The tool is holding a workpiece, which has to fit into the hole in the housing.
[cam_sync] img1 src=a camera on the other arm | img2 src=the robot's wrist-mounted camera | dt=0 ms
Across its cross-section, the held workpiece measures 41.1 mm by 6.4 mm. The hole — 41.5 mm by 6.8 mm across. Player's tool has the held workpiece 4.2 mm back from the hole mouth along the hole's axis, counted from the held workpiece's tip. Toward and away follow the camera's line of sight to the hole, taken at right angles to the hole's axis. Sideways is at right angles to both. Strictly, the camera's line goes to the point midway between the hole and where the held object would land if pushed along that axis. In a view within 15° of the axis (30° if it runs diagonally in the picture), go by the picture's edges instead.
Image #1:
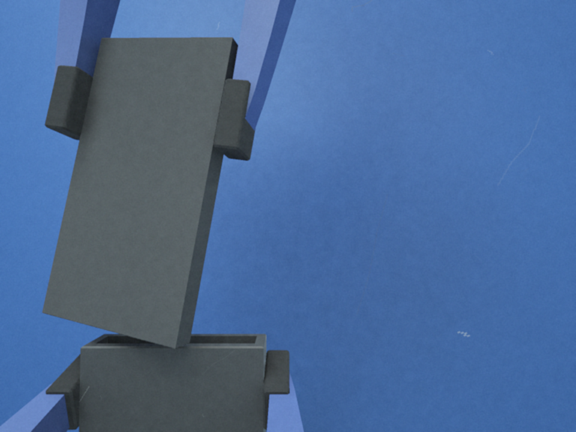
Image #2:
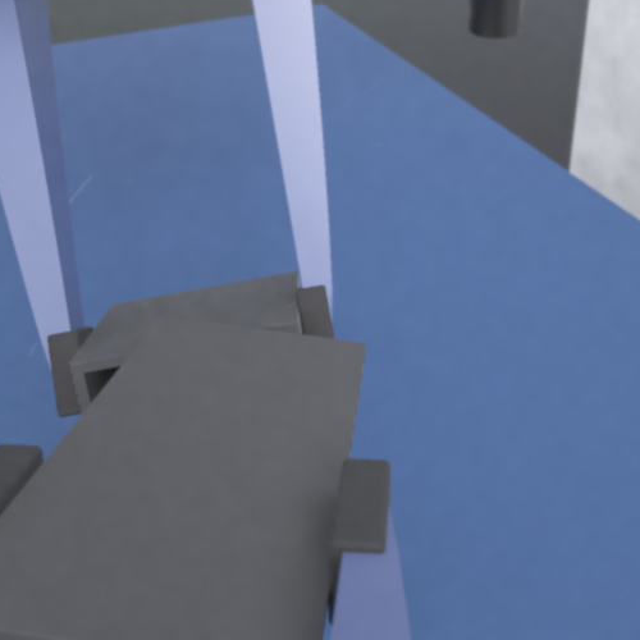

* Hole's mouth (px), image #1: (178, 339)
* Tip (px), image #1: (113, 327)
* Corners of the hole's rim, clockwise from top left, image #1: (95, 343), (108, 335), (257, 335), (254, 343)
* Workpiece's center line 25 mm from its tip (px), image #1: (132, 232)
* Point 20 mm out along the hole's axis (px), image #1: (179, 265)
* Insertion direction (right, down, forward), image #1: [0.00, 1.00, -0.04]
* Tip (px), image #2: (262, 343)
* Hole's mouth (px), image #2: (190, 369)
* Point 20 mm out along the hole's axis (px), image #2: (174, 412)
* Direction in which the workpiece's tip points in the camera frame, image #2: [0.04, -0.23, 0.97]
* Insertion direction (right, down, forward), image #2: [-0.11, -0.15, 0.98]
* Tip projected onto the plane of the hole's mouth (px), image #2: (263, 336)
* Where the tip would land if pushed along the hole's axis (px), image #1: (113, 344)
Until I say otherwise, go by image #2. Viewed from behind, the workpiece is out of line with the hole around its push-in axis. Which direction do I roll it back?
Counterclockwise
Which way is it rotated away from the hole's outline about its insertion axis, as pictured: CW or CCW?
CW
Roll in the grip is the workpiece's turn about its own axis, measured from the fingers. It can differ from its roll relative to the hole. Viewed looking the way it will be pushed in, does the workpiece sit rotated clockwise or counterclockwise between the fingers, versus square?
clockwise
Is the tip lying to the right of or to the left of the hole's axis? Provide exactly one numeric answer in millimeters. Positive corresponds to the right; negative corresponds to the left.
12.9
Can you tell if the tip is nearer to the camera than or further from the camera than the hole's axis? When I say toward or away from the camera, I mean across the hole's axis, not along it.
Nearer
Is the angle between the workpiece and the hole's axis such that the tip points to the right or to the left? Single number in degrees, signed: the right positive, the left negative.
7
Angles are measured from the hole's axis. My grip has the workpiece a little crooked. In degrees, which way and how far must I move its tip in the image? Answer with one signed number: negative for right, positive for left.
7°
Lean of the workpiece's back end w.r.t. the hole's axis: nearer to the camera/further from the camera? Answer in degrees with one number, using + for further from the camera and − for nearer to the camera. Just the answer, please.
6
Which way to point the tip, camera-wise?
Away from the camera.
